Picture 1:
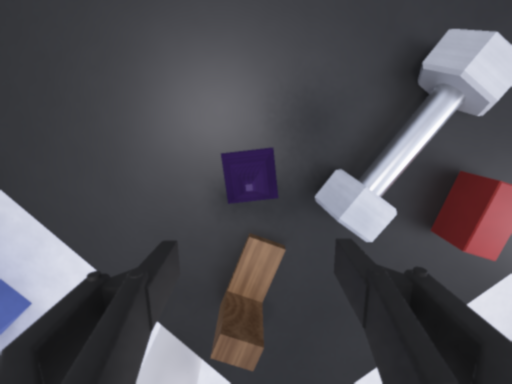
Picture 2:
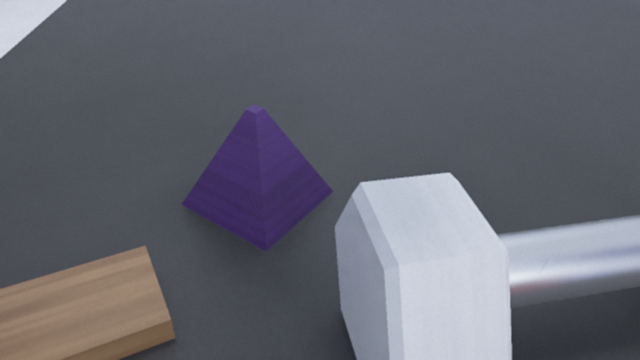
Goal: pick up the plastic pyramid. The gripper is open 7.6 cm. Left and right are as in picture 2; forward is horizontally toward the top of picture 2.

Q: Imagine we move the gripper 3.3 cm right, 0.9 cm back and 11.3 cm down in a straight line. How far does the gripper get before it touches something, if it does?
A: About 9.9 cm
